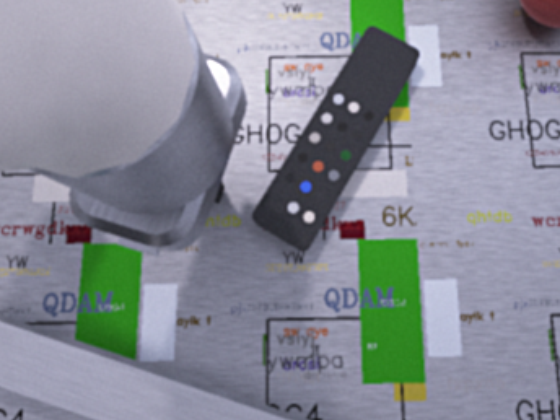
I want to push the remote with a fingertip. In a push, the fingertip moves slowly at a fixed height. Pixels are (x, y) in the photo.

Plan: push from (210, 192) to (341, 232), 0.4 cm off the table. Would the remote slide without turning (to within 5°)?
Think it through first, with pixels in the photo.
In the photo, it goes mostly right.
The center of mass is at (338, 135).
The push's line passes below the center of mass.
Pushing right, below the center of mass, turns it counterclockwise.
Answer: No.
